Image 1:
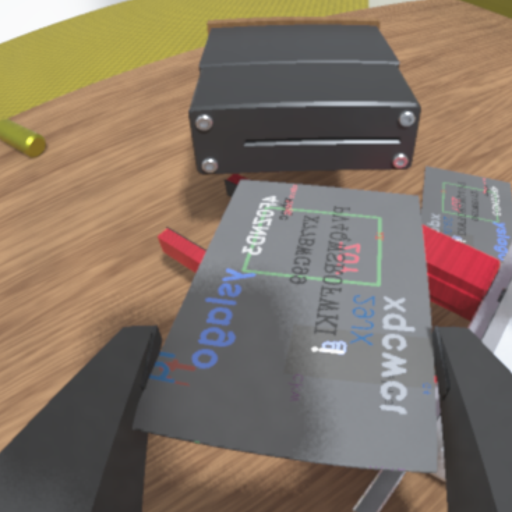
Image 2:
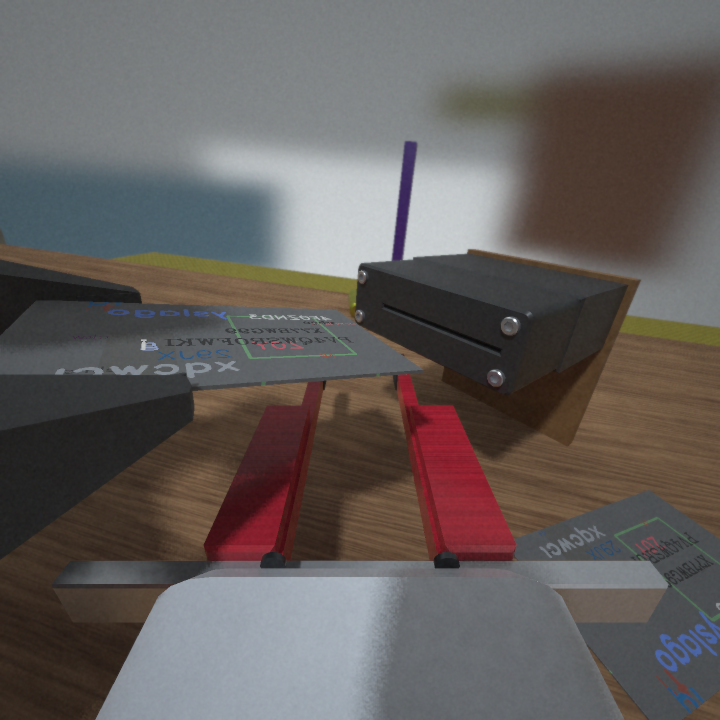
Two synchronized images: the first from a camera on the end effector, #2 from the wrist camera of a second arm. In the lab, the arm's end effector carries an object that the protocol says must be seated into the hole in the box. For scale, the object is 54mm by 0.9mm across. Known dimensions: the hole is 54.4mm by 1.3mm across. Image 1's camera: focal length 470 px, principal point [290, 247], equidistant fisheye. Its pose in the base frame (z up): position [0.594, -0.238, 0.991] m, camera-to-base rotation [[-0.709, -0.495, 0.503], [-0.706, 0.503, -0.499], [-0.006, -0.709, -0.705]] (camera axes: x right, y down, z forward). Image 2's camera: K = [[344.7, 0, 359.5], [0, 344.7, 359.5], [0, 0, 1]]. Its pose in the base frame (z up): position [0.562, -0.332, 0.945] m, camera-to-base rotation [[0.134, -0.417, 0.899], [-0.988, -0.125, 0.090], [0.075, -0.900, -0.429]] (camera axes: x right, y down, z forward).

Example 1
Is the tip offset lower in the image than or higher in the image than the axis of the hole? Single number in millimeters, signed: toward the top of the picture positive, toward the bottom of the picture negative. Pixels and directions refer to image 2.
2
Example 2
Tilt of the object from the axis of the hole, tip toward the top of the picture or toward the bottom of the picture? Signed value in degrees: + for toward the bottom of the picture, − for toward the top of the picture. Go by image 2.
11
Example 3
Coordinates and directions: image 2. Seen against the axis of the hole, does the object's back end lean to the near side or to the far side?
Far side
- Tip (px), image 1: [328, 187]
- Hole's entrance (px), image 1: [323, 140]
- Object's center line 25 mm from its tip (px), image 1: [319, 237]
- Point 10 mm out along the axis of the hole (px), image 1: [326, 156]
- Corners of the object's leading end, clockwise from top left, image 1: [245, 179], [414, 194], [413, 197], [245, 182]
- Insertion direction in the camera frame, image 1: [-0.04, -0.70, 0.71]
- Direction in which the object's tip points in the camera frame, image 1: [0.16, -0.62, 0.77]
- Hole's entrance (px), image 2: [432, 325]
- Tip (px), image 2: [371, 335]
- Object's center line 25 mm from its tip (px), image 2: [296, 335]
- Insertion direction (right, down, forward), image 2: [0.77, -0.22, 0.60]
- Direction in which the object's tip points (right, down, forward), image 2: [0.87, -0.04, 0.50]
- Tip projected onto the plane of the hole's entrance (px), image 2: [430, 321]
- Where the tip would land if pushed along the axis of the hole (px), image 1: [320, 137]
